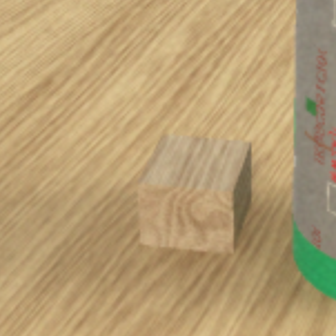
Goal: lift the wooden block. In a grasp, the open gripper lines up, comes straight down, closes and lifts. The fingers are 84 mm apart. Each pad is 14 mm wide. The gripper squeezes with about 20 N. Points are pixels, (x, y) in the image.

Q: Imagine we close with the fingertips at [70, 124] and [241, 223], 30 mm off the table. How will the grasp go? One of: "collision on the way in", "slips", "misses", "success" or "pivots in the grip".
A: misses
